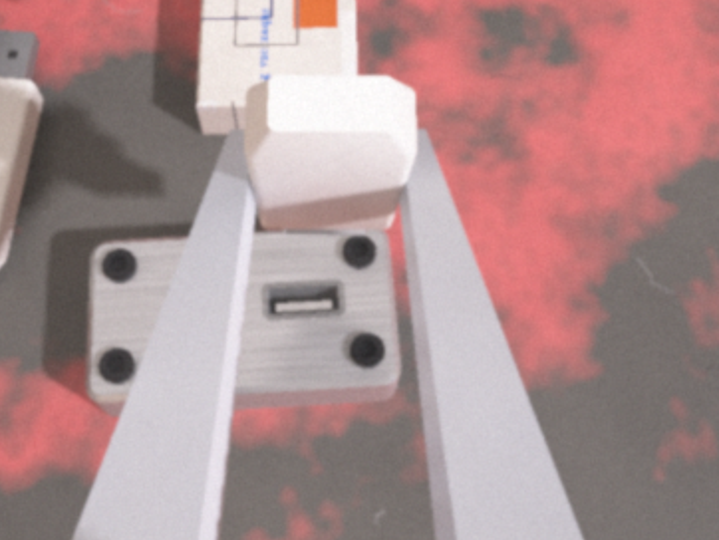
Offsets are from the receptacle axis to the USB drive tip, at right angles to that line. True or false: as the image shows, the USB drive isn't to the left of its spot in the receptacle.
True
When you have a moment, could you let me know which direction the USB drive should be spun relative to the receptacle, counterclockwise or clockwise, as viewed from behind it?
Counterclockwise
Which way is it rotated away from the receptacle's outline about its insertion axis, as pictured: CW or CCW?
CW
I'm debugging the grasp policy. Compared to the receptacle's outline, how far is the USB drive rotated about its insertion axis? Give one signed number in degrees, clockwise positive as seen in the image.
3°
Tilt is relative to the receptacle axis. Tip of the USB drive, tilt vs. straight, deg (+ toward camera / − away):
-10°
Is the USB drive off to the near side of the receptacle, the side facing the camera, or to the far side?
far
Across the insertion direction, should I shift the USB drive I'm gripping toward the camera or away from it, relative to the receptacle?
I should shift it toward the camera.
